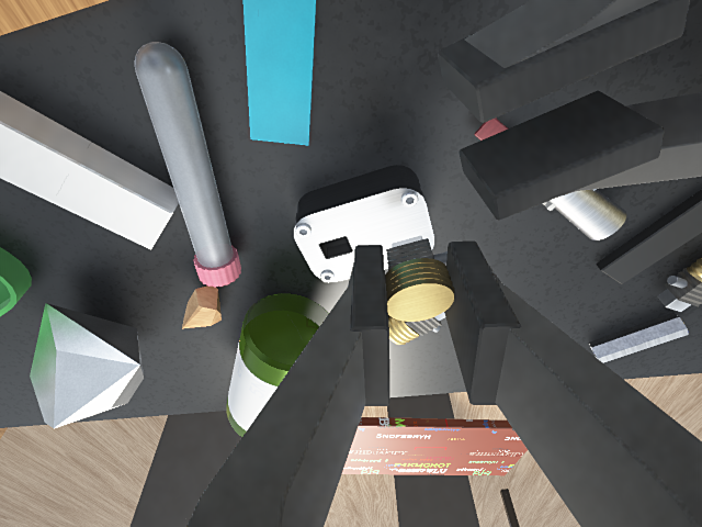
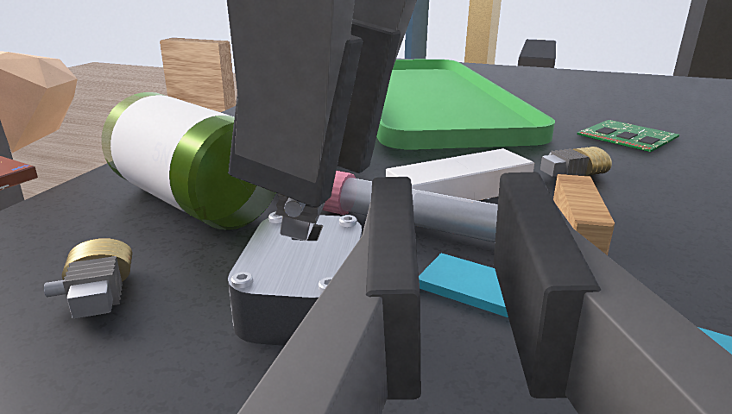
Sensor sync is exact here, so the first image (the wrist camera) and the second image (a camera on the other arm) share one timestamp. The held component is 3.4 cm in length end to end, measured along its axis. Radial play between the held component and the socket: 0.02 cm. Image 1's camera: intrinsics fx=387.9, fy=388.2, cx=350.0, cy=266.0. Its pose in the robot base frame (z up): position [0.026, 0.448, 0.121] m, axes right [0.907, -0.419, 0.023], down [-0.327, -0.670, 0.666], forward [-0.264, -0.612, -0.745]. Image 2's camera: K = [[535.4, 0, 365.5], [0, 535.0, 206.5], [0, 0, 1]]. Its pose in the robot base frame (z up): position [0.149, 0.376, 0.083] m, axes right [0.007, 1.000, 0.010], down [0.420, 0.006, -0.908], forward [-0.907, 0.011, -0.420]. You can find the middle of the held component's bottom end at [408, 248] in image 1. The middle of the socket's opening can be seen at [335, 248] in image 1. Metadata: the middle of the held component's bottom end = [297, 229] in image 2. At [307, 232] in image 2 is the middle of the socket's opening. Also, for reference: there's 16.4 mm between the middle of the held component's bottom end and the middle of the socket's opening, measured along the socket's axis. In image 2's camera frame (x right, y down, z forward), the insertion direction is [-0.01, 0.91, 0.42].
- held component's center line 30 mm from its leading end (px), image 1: [418, 295]
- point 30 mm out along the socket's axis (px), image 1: [335, 300]
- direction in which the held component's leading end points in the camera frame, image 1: [0.04, -0.51, 0.86]
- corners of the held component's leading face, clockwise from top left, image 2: [289, 218], [313, 224], [306, 241], [280, 234]
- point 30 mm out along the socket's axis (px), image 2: [304, 151]
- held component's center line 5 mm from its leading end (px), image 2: [299, 214]
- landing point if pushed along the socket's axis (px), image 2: [299, 277]
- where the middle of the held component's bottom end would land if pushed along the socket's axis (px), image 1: [403, 221]
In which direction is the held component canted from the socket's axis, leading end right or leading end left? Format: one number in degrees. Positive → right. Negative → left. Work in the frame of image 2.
-11
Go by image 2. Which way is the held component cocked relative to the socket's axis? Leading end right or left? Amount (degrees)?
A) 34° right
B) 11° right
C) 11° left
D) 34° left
C
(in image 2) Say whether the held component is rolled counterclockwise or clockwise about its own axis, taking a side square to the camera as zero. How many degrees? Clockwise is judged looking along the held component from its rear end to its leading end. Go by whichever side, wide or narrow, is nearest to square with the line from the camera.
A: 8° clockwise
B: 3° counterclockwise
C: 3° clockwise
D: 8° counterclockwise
A
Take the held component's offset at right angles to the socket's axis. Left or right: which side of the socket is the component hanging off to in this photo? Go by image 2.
left
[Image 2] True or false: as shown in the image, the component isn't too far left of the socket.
False
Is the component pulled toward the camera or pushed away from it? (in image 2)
pulled
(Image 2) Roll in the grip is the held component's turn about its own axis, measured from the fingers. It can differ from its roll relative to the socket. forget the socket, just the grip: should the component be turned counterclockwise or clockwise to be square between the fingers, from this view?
clockwise
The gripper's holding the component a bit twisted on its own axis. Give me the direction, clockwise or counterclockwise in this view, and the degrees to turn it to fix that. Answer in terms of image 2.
Clockwise, 15°
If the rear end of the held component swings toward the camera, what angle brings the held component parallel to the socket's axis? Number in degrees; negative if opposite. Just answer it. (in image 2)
-3
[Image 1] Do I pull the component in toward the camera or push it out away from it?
Push it out away from the camera, 9.8 mm.
